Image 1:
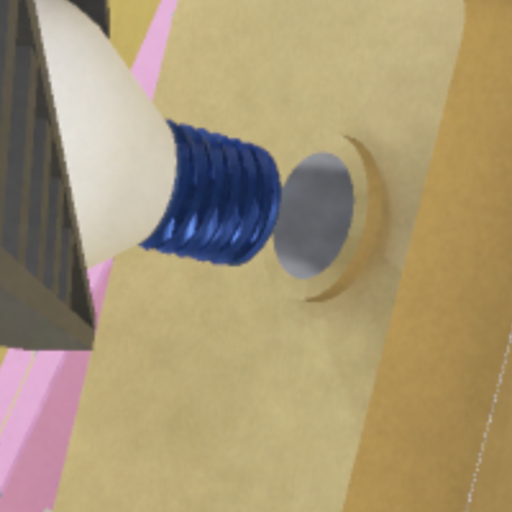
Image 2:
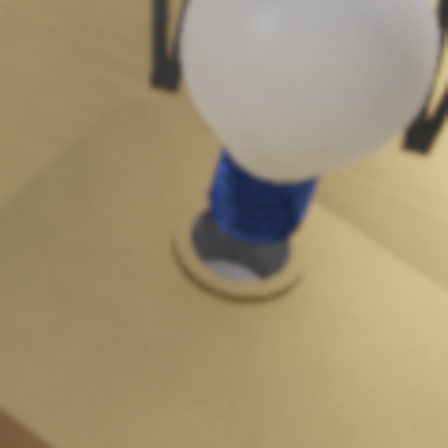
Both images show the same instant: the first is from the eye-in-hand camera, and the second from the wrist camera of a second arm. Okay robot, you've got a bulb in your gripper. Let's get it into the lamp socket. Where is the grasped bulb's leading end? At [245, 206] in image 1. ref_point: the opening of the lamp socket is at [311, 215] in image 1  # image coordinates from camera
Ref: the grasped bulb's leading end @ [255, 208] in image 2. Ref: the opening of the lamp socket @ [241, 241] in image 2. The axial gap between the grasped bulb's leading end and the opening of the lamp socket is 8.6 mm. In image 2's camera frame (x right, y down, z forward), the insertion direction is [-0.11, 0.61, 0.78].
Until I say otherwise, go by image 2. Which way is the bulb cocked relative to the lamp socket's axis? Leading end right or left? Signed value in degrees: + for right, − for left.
0

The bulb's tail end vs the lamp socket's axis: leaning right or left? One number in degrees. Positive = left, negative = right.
0

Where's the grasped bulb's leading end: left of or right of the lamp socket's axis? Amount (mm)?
right, 0.5 mm

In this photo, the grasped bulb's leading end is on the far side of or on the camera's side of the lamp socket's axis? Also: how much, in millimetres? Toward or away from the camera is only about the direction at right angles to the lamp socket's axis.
camera's side, 0.9 mm

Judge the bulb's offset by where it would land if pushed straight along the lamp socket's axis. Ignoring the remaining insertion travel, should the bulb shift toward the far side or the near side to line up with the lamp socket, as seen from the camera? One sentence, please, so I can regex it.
It should shift toward the far side.

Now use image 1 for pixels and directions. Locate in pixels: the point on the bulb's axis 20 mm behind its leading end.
[87, 167]

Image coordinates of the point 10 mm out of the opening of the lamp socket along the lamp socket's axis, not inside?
[240, 197]

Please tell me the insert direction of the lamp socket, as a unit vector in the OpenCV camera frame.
[0.78, 0.16, 0.61]

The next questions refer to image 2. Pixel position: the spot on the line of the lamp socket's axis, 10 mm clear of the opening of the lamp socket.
[255, 196]

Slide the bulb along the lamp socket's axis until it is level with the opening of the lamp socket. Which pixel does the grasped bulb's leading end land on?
[243, 247]

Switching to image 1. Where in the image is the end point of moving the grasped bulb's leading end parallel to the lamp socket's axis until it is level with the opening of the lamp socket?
[306, 221]

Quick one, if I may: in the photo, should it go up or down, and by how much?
Up, 0.8 mm
